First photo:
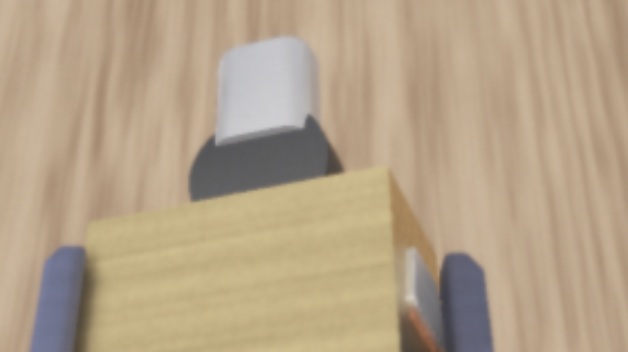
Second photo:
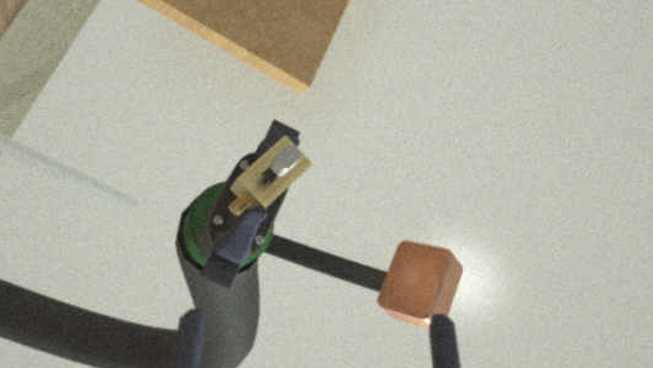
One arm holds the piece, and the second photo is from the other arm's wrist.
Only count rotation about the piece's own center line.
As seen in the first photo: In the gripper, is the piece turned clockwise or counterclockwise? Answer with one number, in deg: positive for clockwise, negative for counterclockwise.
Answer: -22
